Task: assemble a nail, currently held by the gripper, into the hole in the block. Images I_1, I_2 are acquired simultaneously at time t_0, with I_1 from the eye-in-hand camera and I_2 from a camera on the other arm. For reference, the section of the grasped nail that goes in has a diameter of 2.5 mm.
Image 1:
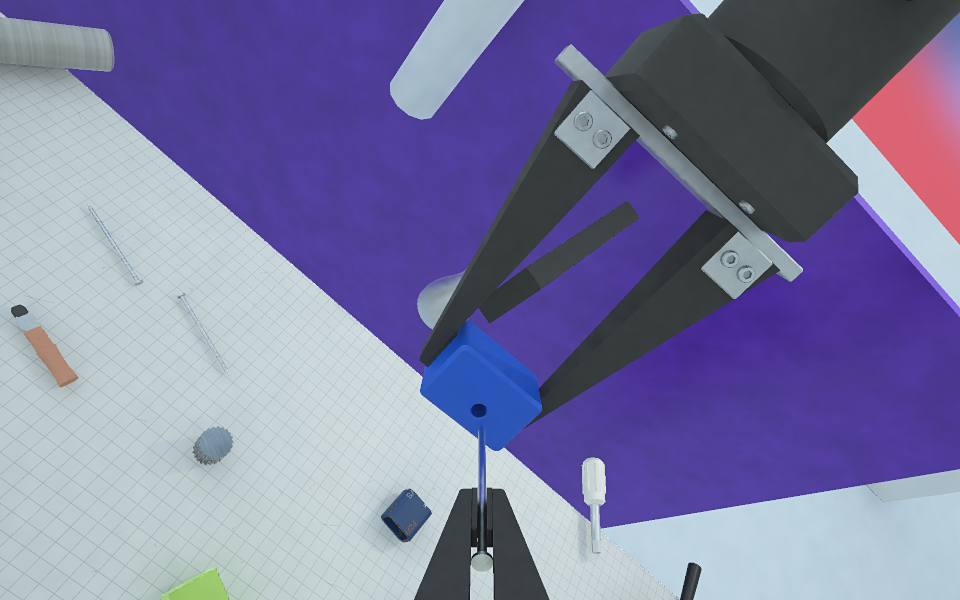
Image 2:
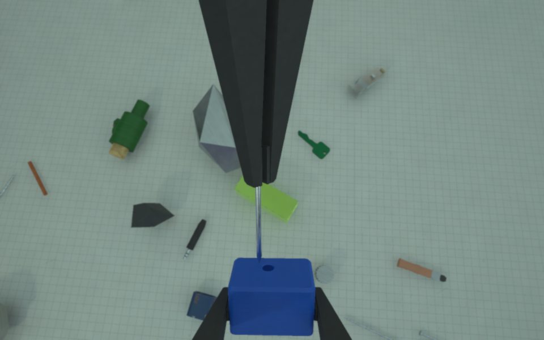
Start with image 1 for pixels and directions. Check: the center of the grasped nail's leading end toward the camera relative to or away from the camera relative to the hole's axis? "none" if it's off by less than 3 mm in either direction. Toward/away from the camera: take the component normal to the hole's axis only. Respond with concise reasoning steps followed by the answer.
Image 1: tip at [481, 424], hole at [478, 411]
Image 2: tip at [259, 262], hole at [268, 267]
Let g be the gap along the axis, d the offset away from image 1's camera, and s the offset to the right in image 1
s ≈ 1.1 mm
In image 1 it looks 4.7 mm out along the axis: 0.5 g + 0.87 d = 4.7
In image 2 it looks 2.1 mm out along the axis: 0.83 g + 0.43 d - 0.35 s = 2.1
Solving: g = 0.3 mm, d = 5.2 mm
Answer: Away
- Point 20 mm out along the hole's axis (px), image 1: [478, 443]
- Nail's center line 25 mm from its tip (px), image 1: [481, 467]
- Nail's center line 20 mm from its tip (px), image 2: [258, 225]
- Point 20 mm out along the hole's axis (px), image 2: [267, 229]
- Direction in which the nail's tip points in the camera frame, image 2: [0.00, 0.95, 0.30]
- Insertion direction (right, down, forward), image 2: [0.00, 0.95, 0.30]
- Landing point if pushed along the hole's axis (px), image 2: [259, 263]
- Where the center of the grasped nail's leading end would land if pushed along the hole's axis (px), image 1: [481, 424]
